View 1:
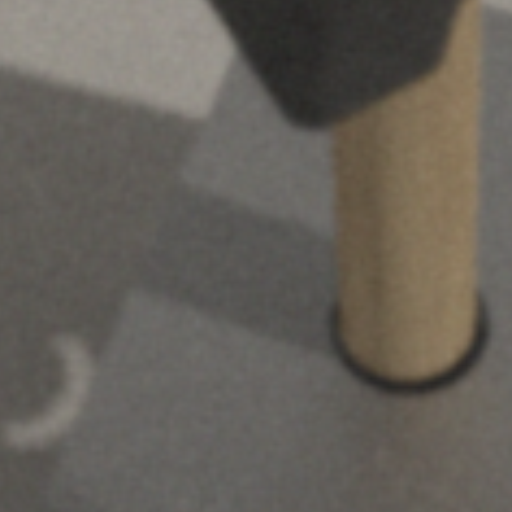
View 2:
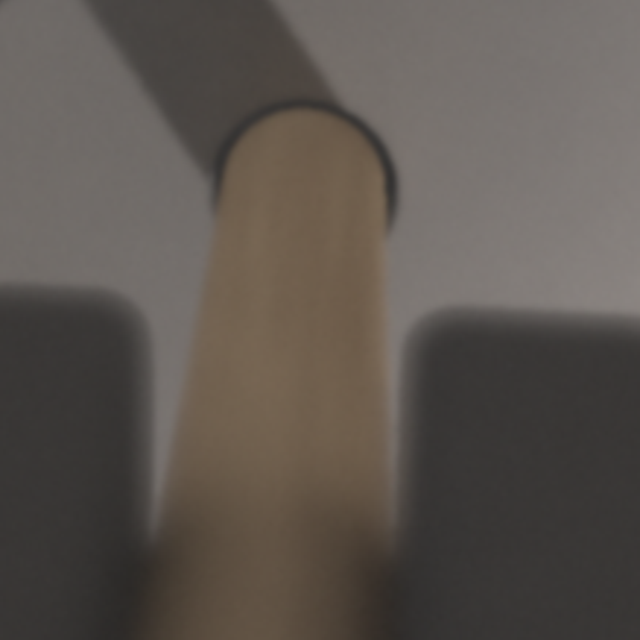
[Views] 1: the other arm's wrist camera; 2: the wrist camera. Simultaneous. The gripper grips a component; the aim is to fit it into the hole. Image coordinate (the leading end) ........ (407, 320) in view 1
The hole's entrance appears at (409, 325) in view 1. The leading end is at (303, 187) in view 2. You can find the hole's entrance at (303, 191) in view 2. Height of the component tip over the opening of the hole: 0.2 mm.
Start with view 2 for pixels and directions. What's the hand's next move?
It's lined up and straight, so push it straight in.
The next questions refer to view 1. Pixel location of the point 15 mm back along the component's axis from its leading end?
(404, 122)
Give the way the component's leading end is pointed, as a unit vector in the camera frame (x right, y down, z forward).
[0.01, 0.49, 0.87]
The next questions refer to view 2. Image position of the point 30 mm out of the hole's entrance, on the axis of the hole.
(274, 547)
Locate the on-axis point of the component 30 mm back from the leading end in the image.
(273, 542)
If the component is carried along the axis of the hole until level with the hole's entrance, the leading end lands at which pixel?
(303, 186)
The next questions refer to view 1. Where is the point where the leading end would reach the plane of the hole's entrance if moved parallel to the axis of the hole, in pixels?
(407, 322)
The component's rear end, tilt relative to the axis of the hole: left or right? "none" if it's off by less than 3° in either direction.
none
